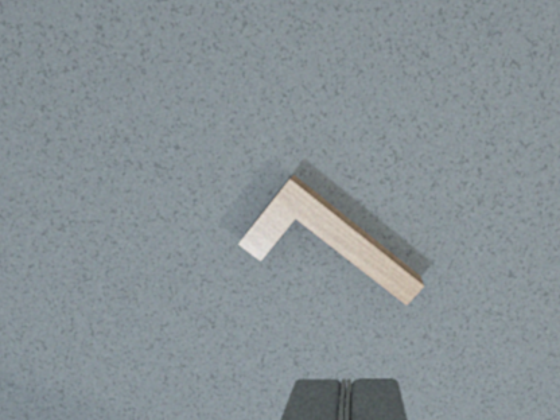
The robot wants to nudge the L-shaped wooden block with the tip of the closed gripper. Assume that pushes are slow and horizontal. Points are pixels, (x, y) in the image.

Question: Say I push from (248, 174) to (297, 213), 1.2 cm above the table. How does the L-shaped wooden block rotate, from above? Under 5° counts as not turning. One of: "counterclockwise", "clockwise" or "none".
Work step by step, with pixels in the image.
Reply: In the image, it goes mostly right.
The center of mass is at (330, 237).
The push's line passes through the center of mass.
Pushing right, through the center of mass, slides it with almost no turn.
Answer: none
